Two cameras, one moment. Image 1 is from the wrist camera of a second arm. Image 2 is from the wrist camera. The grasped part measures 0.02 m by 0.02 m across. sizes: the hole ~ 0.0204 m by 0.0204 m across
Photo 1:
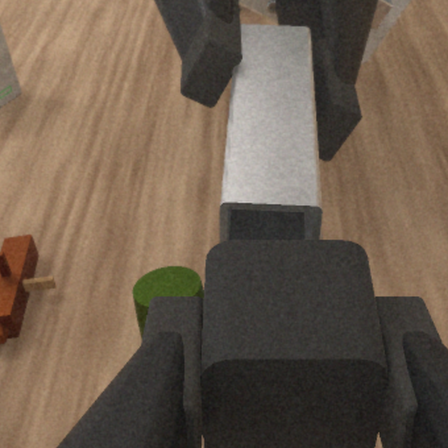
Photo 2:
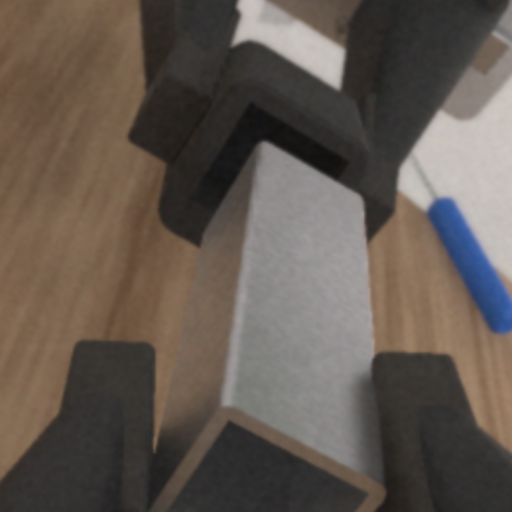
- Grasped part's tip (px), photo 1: (268, 245)
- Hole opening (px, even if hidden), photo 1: (284, 294)
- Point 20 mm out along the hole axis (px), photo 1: (280, 228)
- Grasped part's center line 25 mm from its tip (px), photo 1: (269, 176)
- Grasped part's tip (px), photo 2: (282, 219)
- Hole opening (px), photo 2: (269, 180)
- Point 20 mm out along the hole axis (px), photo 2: (270, 222)
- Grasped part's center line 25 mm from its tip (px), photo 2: (277, 282)
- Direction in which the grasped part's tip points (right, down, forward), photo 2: [0.09, -0.50, 0.86]
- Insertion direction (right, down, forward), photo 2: [0.04, -0.50, 0.87]
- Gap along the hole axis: 15 mm
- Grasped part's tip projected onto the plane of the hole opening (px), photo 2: (280, 188)
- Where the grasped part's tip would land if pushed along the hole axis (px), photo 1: (270, 295)
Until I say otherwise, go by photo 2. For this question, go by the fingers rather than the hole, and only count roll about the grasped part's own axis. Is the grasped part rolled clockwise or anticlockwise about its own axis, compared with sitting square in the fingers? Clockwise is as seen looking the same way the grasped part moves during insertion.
Clockwise
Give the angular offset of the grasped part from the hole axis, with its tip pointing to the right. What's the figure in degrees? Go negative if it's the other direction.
3
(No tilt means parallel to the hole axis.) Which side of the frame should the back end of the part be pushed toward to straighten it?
Right
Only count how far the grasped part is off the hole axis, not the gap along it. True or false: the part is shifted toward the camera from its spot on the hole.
False
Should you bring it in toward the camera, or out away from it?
In toward the camera
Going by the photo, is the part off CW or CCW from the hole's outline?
It's off 2° CCW.
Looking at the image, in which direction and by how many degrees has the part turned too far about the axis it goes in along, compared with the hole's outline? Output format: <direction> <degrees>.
counterclockwise 2
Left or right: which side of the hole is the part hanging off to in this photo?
right
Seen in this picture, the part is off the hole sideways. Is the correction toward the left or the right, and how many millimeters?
Toward the left, 2 mm
